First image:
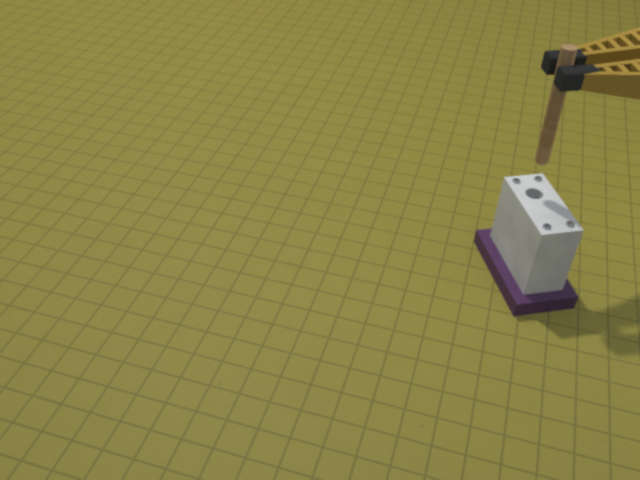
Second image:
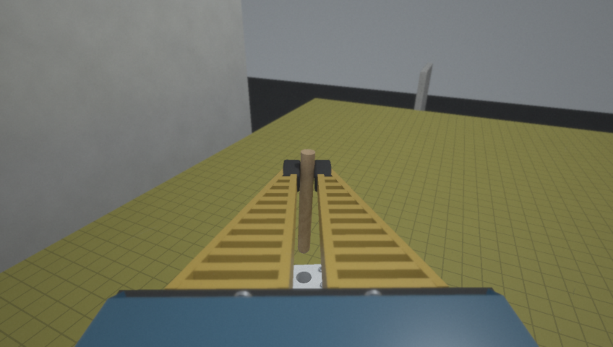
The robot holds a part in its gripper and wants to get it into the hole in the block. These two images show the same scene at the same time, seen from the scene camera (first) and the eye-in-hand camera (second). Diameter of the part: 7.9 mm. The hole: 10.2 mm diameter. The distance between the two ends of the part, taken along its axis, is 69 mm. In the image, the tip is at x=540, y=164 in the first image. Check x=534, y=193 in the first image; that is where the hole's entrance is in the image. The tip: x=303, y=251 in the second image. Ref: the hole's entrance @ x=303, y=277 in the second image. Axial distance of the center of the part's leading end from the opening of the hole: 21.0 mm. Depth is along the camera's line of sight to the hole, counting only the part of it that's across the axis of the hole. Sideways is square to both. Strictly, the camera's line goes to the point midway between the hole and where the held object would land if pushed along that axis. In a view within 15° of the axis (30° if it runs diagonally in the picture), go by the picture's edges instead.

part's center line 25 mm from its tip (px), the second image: x=305, y=219
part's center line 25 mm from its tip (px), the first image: x=550, y=125
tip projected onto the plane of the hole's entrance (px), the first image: x=532, y=193
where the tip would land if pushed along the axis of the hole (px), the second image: x=303, y=275
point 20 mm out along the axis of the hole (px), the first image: x=542, y=165
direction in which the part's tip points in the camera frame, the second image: [-0.05, 0.90, 0.44]
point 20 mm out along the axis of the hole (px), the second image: x=303, y=253

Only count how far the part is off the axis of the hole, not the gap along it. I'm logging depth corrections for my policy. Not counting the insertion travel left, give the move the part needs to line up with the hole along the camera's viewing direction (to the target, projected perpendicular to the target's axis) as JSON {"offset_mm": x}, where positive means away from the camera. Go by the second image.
{"offset_mm": -1.0}

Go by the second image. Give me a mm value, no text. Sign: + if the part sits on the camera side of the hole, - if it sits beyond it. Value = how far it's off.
-1.0

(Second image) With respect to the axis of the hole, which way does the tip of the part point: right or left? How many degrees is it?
2° left

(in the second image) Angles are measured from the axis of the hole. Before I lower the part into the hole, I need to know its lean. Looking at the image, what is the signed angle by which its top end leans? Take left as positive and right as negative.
-2°
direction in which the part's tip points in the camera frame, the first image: [0.00, 0.77, 0.63]
